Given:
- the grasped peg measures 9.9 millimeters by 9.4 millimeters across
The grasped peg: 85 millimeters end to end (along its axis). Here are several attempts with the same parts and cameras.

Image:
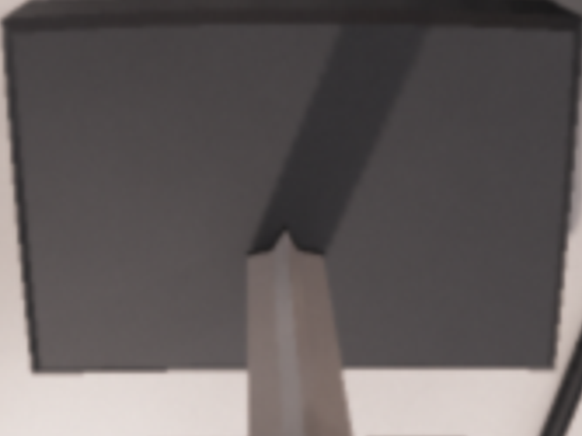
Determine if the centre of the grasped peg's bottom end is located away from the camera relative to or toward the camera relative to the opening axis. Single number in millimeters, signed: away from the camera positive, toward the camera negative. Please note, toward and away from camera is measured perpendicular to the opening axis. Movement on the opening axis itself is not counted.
0
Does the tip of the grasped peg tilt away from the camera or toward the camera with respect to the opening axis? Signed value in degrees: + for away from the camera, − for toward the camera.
0.0
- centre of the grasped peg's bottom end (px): [285, 266]

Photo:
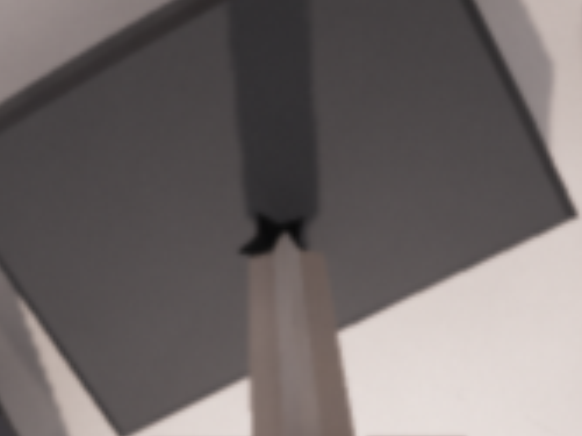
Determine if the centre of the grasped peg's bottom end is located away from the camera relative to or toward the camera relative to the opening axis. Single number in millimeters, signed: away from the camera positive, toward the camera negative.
1
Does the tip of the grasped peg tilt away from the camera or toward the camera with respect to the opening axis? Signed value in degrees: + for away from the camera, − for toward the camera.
1.4
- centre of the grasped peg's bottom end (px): [287, 266]

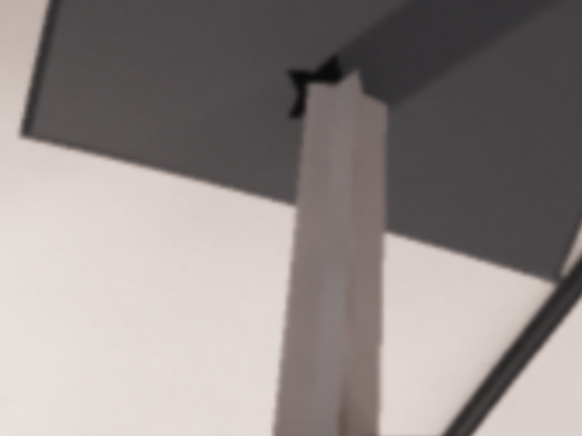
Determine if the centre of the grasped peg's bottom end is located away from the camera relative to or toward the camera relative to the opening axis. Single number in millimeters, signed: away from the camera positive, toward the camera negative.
1
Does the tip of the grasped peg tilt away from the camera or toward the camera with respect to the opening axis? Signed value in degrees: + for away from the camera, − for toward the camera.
-15.1
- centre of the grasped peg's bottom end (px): [344, 103]

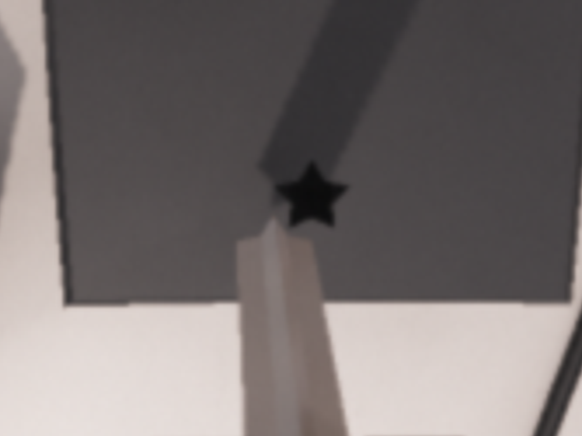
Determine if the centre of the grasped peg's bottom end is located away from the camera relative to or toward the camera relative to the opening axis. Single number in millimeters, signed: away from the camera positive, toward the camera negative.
4
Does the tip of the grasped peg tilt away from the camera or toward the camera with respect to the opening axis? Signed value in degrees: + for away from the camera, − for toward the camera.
-2.0
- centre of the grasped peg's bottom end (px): [273, 251]

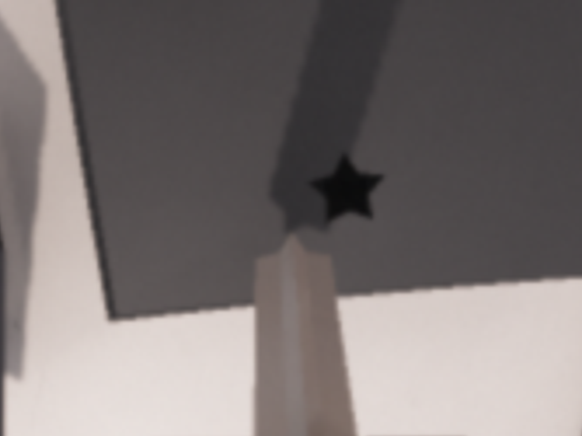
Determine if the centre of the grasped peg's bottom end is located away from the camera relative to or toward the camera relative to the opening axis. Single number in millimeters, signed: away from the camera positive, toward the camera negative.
7
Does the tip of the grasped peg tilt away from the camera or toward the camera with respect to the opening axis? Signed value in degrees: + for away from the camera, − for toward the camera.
0.2
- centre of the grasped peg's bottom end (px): [293, 267]
